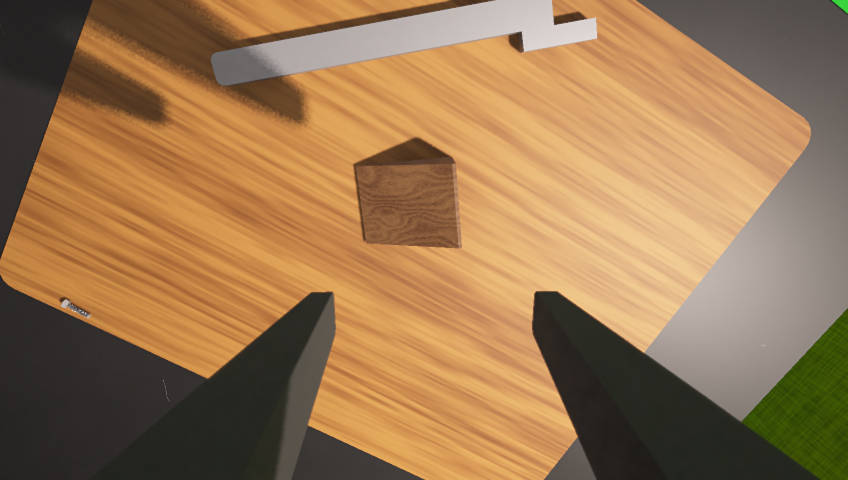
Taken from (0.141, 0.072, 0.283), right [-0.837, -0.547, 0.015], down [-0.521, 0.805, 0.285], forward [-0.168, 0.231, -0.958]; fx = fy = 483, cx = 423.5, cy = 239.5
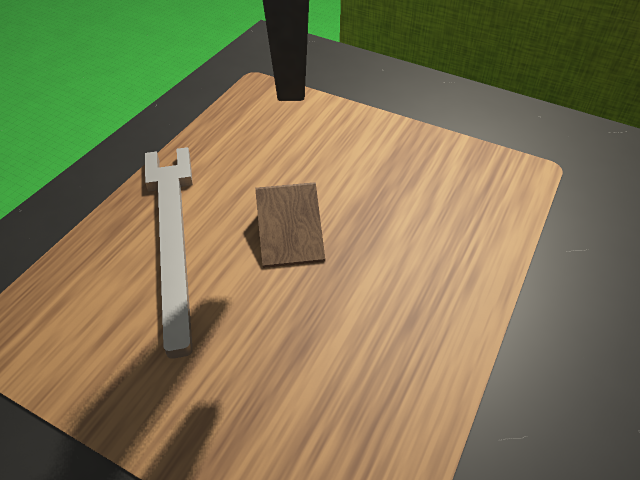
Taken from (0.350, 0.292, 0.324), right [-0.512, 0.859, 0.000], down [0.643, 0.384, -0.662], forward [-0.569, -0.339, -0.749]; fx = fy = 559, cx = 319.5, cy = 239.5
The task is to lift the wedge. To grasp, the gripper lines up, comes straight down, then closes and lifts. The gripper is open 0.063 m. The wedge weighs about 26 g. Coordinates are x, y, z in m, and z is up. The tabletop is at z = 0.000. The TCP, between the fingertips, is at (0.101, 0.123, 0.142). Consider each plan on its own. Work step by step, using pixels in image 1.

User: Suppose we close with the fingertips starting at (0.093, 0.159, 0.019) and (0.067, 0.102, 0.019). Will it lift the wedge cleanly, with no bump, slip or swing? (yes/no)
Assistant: Open fingertips: (404, 274) and (498, 218)
Their height above the table: 0.019 m
Way in: clear.
The fingers overlap it by 0.011 m from their tips.
They meet a corner or a slope.
That's too steep for friction to hold.
Answer: no

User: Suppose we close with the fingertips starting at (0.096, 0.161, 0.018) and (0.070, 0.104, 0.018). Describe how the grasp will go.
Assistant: Open fingertips: (398, 274) and (491, 218)
Their height above the table: 0.018 m
Way in: clear.
The fingers overlap it by 0.011 m from their tips.
They meet a corner or a slope.
That's too steep for friction to hold.
Answer: It slips out as the fingers close.

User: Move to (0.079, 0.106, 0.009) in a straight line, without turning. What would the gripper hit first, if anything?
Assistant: Path of the gripper's tip: (434, 310) to (473, 208)
Height above the table: 0.142 m to 0.009 m
After 0.126 m, a finger hits the wedge at (416, 202).
Answer: The wedge
